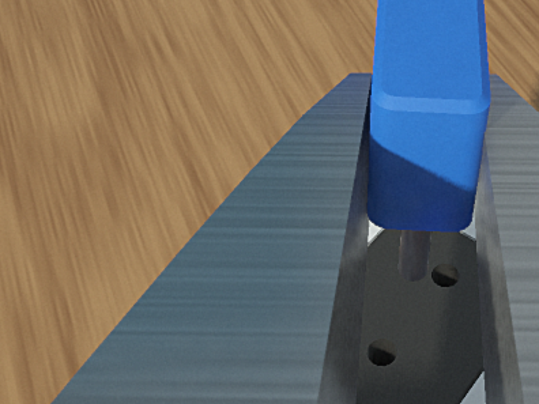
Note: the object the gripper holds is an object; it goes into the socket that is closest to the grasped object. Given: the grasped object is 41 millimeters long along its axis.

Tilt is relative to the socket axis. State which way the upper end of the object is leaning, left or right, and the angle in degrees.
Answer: Right, 2 degrees
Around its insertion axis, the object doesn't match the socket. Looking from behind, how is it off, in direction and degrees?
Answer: Counter-clockwise by 35°
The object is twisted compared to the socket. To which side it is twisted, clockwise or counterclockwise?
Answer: Counterclockwise
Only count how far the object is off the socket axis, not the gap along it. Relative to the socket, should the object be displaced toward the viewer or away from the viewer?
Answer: Away from the viewer
